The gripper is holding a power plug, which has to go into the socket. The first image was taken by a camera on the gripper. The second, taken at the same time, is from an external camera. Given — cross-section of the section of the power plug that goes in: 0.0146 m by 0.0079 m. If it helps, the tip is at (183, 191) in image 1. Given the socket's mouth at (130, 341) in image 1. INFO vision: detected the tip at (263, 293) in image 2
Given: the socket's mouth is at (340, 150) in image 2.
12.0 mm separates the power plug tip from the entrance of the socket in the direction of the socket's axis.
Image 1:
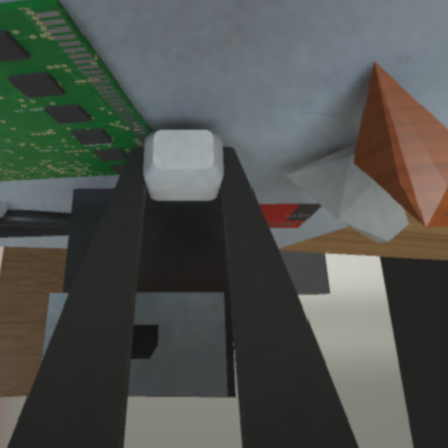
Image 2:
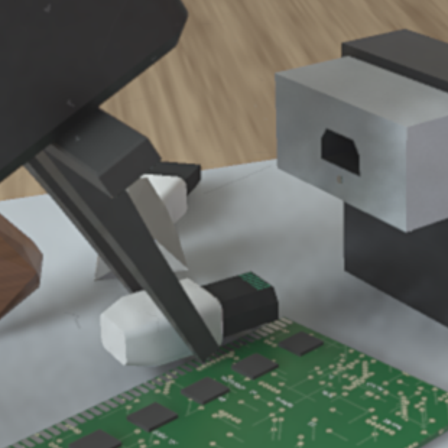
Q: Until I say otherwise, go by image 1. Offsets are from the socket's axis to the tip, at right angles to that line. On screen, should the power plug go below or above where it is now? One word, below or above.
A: below
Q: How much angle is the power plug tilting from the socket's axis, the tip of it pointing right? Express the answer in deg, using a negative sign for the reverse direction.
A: -3.5
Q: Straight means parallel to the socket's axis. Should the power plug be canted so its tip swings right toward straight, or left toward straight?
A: Right
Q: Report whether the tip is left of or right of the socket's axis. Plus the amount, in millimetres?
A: Right, 15.1 mm
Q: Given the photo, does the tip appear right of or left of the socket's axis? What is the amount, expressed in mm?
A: Right, 15.1 mm
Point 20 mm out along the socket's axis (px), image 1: (116, 345)
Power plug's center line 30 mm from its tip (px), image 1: (183, 160)
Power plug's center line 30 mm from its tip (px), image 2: (146, 328)
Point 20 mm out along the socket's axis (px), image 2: (266, 171)
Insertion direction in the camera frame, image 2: [0.73, -0.17, 0.66]
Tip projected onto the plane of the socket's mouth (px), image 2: (304, 278)
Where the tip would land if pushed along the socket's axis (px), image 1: (185, 200)
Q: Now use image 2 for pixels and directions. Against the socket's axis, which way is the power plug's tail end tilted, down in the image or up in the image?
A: Up
